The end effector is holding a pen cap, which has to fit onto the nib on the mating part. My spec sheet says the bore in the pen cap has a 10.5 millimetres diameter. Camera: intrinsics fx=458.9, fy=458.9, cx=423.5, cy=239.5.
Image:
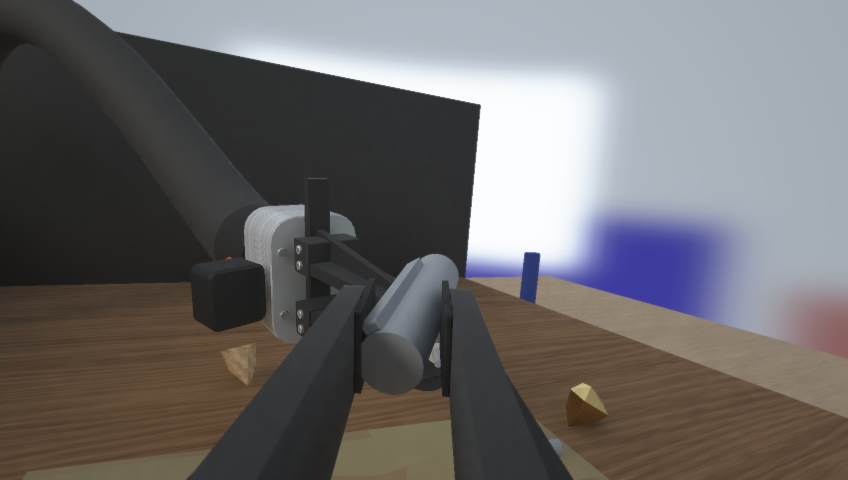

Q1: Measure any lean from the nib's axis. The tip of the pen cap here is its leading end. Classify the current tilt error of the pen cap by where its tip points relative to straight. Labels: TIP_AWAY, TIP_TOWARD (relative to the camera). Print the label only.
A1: TIP_TOWARD
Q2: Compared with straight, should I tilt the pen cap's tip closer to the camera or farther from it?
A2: Farther from the camera.
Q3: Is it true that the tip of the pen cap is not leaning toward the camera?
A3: No
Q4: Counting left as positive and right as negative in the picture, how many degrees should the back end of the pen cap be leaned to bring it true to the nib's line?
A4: -11.2°
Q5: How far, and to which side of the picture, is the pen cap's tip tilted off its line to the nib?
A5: 11.2° to the right
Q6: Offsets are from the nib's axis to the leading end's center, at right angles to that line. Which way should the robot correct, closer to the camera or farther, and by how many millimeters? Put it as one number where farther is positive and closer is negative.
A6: +34.7 mm
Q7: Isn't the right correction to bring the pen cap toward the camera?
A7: No
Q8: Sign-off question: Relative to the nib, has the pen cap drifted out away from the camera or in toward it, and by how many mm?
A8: In toward the camera, 34.7 mm
